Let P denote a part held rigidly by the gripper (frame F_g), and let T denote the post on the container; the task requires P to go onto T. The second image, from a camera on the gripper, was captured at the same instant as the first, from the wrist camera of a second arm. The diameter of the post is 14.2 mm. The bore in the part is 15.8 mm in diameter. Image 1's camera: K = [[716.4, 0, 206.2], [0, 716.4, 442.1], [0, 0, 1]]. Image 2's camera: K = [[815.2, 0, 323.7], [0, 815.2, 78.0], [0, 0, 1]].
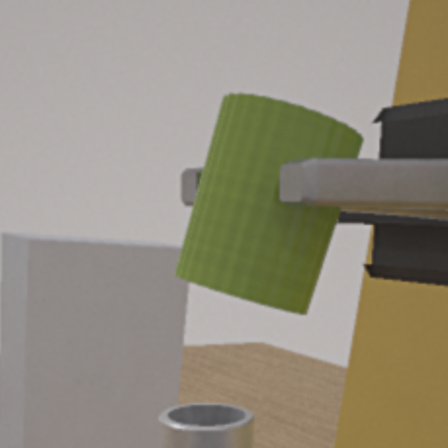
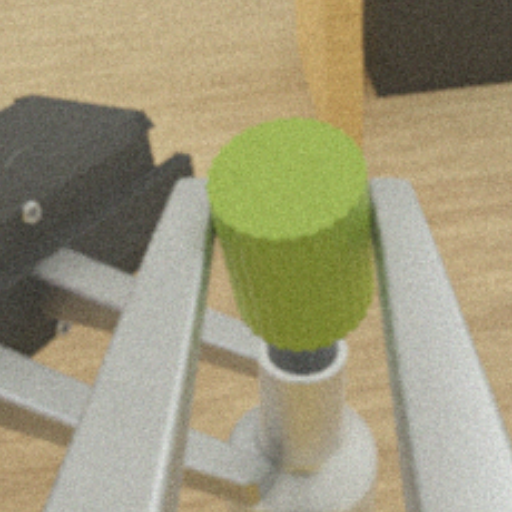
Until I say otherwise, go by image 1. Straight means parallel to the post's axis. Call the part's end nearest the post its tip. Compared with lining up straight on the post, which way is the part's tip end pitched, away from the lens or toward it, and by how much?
Toward the lens, 3°

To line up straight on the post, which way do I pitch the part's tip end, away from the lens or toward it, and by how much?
Away from the lens, 3°

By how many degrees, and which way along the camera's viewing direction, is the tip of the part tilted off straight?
3° toward the camera

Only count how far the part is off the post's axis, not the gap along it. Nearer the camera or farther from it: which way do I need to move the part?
Nearer the camera.

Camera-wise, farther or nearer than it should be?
Farther

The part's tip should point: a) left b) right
b

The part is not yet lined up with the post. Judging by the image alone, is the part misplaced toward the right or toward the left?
Toward the right
